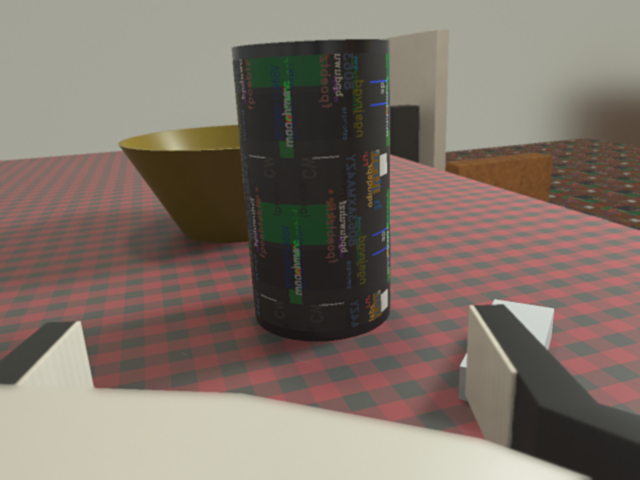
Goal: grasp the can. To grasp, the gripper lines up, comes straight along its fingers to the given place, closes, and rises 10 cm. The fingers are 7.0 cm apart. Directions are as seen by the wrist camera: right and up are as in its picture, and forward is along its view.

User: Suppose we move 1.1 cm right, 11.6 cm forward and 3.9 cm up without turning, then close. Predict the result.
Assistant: A finger catches its edge, and pushes it aside.
